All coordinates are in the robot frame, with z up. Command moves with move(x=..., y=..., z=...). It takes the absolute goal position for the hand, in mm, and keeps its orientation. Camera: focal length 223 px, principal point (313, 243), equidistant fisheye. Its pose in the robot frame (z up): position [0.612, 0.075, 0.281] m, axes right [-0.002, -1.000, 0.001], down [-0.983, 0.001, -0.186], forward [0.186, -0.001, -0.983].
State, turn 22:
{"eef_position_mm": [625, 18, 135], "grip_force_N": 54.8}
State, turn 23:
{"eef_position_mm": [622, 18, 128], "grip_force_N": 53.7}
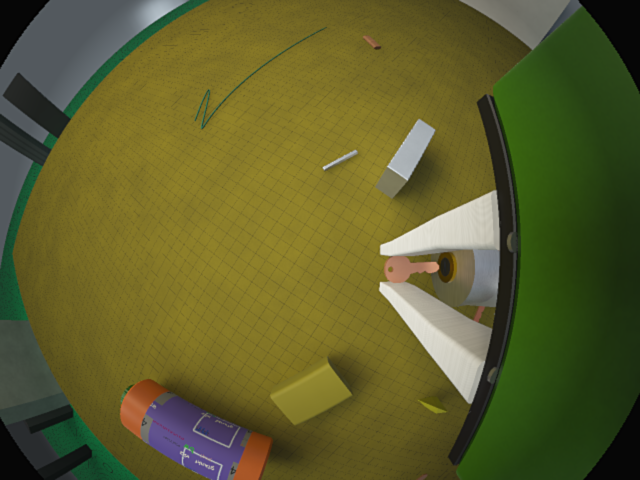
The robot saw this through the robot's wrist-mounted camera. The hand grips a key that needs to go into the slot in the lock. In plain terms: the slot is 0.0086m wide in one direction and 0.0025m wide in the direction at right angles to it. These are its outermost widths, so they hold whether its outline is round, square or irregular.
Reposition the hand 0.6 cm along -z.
move(x=622, y=18, z=122)

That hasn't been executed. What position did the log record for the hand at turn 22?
[625, 18, 135]

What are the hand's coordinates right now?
[622, 18, 128]
